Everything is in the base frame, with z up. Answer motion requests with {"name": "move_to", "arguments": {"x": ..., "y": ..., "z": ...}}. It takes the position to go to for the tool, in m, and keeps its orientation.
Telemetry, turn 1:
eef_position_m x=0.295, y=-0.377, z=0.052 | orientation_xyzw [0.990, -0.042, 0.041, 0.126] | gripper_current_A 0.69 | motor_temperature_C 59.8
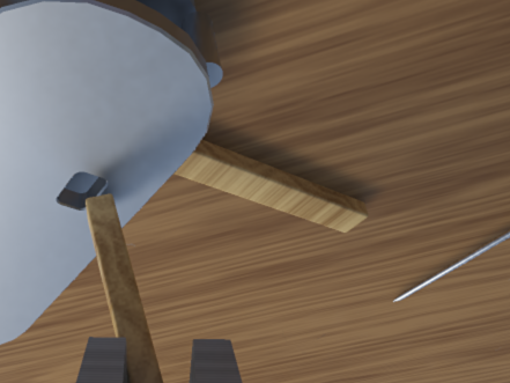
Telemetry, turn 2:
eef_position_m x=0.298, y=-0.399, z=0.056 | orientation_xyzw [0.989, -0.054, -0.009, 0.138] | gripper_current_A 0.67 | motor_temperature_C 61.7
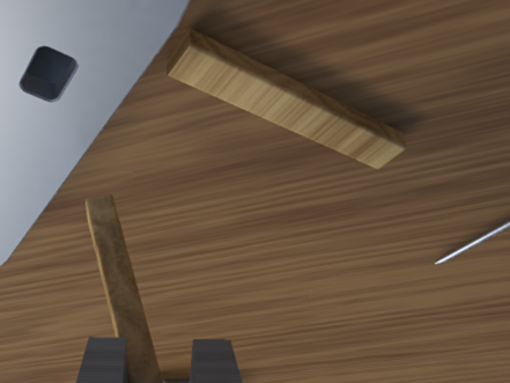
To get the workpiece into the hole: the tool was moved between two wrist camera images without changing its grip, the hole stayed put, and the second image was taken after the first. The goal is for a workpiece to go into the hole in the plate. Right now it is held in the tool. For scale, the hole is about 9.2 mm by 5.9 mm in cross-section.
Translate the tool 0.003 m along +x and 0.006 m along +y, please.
{"name": "move_to", "arguments": {"x": 0.301, "y": -0.393, "z": 0.056}}
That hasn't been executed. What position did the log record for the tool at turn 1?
x=0.295, y=-0.377, z=0.052
